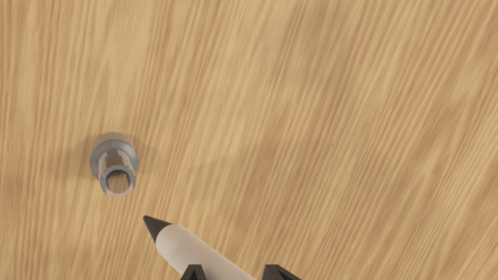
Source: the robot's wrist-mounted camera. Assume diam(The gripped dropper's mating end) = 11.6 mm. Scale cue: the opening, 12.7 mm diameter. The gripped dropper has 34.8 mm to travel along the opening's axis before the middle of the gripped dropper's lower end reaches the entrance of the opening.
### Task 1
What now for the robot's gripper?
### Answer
Swing the gripped dropper's rear end 14° to the left and 4° further from the camera, pivoting on its tip. Shift the gripped dropper 8 mm to the left and 6 mm nearer to the camera. Then slide it straight in.
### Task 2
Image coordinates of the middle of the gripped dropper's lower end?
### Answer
(145, 217)
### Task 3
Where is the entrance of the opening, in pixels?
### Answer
(118, 181)
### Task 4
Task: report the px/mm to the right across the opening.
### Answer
2.0
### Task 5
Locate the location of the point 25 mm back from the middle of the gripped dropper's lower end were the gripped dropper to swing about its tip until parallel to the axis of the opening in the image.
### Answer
(154, 247)
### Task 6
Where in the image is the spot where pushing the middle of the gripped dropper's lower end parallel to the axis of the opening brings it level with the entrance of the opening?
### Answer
(136, 188)
